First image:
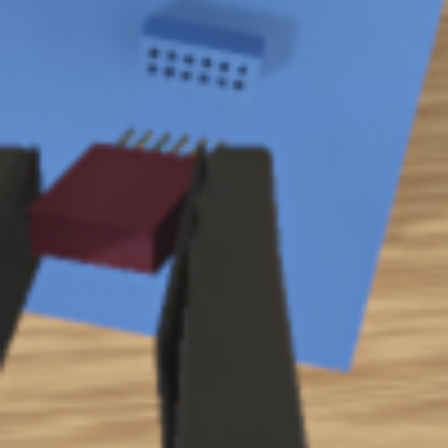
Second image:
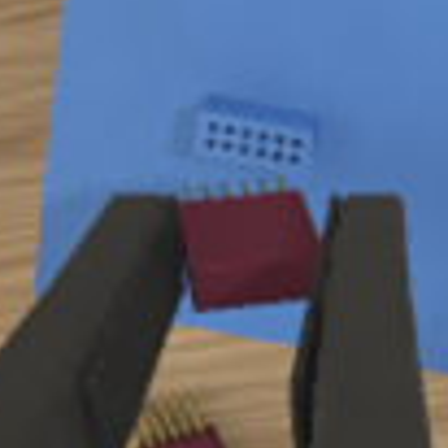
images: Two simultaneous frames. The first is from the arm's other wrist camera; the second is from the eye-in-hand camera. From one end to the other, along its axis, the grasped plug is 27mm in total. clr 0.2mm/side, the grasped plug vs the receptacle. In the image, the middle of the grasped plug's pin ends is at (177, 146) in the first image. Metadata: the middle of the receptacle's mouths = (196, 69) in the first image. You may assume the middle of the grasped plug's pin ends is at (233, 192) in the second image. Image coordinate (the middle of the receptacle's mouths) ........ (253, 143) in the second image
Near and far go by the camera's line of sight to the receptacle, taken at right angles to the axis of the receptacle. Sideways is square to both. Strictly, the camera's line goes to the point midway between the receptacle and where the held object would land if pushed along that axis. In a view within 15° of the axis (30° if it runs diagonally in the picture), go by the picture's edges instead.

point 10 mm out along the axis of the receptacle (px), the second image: (243, 168)
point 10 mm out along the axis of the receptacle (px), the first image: (188, 100)
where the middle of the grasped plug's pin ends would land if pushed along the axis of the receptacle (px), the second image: (254, 137)
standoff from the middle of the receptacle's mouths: 22 mm
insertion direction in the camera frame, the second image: [-0.01, -0.34, 0.94]
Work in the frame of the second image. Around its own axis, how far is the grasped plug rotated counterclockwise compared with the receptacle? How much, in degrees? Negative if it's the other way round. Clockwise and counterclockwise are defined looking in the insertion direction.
12
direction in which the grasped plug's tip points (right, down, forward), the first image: [0.27, -0.38, 0.88]
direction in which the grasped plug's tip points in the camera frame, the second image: [-0.27, -0.37, 0.89]
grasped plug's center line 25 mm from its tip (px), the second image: (257, 275)
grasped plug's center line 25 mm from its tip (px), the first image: (97, 234)
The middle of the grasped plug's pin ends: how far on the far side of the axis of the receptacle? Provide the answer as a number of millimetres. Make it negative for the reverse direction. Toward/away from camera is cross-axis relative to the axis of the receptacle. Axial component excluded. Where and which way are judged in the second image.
-1
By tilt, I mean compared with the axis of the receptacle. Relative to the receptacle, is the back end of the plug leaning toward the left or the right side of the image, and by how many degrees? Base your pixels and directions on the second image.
Toward the right side, 15 degrees
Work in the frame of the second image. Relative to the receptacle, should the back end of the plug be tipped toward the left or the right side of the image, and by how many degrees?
Toward the left side, 15 degrees
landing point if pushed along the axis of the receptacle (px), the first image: (194, 75)
